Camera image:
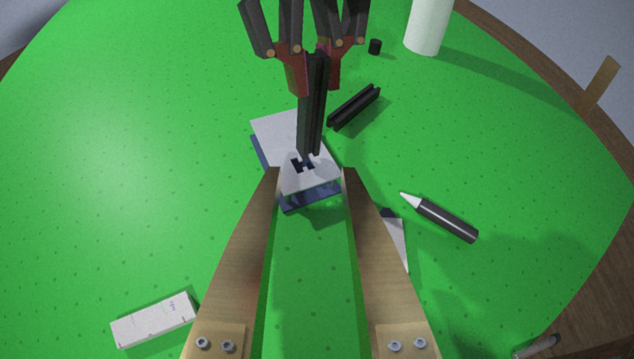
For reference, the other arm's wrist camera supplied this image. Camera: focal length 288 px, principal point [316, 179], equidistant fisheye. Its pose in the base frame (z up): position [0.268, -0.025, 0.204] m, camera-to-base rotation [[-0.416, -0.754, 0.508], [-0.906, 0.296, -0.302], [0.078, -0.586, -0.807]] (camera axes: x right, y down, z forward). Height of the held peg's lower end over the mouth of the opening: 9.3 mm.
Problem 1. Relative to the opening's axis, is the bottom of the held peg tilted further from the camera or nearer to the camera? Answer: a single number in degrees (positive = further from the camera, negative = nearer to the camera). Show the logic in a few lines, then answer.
If it were straight, the held peg would be seen about 41° from end-on
It's seen about 42° from end-on
Its top leans 42 - 41 = 1° further from the camera, so its bottom points nearer to the camera
Final answer: -1
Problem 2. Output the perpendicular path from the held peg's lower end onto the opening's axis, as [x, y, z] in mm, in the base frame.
[-2.9, 4.8, 0.0]
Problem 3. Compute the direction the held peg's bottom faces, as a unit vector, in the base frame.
[0.00, 0.00, -1.00]
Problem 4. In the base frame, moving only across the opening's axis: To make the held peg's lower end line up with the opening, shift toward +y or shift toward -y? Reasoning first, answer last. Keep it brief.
Move to the right ≈ -3.0 mm, along [-0.44, -0.90, 0.00]
Move further from the camera ≈ -4.7 mm, along [0.90, -0.44, 0.00]
y: -3.0 × -0.9 + -4.7 × -0.44 = 4.8 mm
Final answer: +y
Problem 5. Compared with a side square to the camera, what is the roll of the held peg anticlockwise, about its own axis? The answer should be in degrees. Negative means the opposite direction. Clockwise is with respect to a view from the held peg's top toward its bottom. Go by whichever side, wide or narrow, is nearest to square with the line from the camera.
27
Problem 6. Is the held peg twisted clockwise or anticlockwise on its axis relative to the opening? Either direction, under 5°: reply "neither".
neither
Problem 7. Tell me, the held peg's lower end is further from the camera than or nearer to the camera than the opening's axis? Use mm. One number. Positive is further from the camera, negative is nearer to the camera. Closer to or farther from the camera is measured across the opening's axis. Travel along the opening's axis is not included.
4.7
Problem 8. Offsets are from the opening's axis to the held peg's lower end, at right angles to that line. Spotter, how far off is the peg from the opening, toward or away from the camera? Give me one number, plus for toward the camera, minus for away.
-4.7 mm
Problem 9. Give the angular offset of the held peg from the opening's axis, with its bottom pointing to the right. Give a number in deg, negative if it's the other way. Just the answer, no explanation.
0
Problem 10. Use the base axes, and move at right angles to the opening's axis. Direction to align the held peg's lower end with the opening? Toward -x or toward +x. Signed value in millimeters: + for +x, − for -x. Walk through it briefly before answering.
Move to the right ≈ -3.0 mm, along [-0.44, -0.90, 0.00]
Move further from the camera ≈ -4.7 mm, along [0.90, -0.44, 0.00]
x: -3.0 × -0.44 + -4.7 × 0.9 = -2.9 mm
Final answer: -2.9
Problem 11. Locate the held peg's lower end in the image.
[307, 151]
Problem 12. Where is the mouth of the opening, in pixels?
[302, 163]
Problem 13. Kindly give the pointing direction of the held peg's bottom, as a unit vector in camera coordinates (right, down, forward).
[-0.08, 0.59, 0.81]
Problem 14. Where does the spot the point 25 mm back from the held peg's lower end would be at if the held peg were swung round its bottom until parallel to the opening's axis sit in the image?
[309, 129]
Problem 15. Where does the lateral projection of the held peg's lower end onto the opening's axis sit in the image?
[303, 156]
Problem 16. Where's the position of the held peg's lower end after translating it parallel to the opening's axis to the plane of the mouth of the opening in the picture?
[306, 159]
